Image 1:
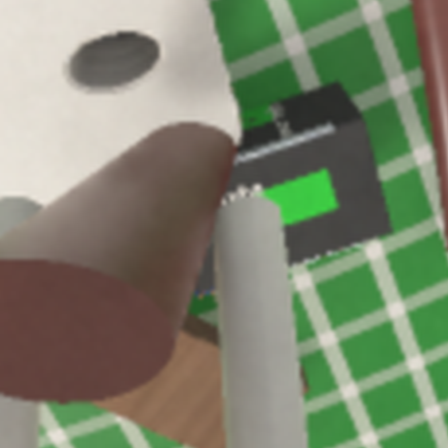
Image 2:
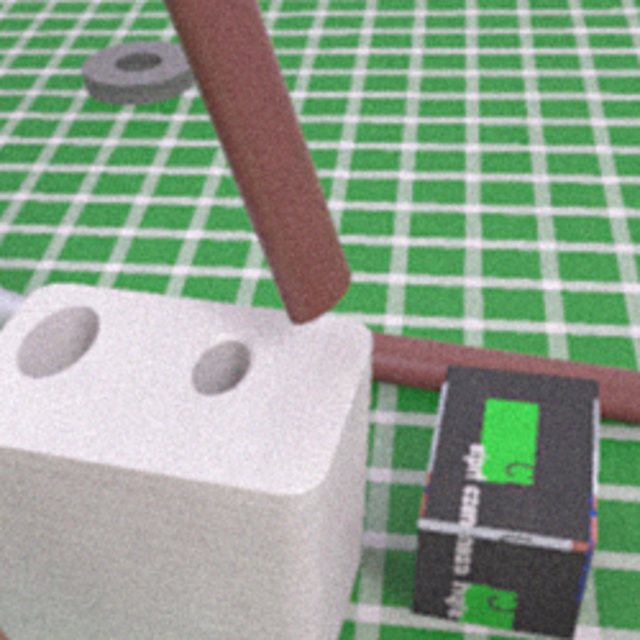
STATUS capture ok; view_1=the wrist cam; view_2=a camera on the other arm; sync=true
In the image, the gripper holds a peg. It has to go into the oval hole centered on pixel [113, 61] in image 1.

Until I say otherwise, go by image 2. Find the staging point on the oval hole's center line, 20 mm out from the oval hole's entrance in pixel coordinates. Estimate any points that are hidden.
[215, 265]

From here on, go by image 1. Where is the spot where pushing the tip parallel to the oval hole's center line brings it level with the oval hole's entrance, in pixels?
[186, 127]

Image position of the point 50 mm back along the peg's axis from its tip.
[152, 196]

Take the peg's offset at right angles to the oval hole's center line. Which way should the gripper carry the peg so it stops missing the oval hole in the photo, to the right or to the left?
It should carry it to the left.

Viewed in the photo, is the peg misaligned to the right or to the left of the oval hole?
Right

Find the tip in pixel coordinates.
[189, 149]

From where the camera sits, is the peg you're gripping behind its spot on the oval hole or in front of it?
Behind

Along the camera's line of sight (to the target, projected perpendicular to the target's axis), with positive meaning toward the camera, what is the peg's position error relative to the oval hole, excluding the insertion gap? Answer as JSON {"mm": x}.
{"mm": -13}

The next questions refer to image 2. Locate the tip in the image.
[320, 295]

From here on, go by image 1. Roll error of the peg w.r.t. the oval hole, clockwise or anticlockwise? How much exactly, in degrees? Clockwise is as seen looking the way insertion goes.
Clockwise, 16°

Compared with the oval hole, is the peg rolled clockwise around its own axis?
Yes

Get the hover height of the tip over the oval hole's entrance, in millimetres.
10 mm

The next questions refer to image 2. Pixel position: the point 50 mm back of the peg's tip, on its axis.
[218, 20]

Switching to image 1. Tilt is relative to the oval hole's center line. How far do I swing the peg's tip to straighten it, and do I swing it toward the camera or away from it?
16°, toward the camera

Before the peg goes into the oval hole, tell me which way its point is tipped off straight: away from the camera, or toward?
Away

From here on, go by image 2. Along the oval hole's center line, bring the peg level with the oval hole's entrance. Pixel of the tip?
[319, 345]

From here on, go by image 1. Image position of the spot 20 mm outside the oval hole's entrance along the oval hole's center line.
[111, 97]

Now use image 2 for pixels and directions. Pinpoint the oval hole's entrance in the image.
[221, 363]

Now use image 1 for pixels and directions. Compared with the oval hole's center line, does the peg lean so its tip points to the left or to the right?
Right

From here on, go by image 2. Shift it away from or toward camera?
Toward

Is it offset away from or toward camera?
Away
